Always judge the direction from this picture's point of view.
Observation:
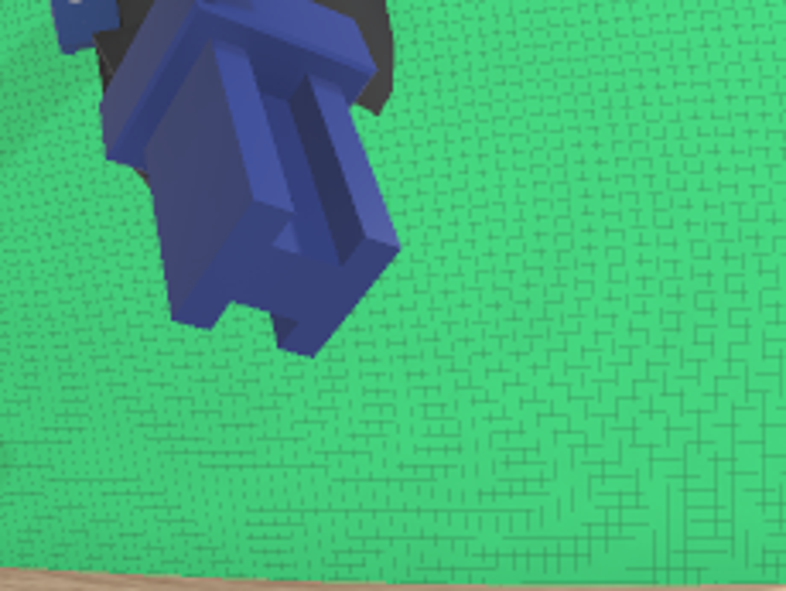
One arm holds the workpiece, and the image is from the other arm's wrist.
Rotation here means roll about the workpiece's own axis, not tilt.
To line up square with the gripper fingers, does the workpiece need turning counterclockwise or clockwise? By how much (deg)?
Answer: counterclockwise, 32 degrees
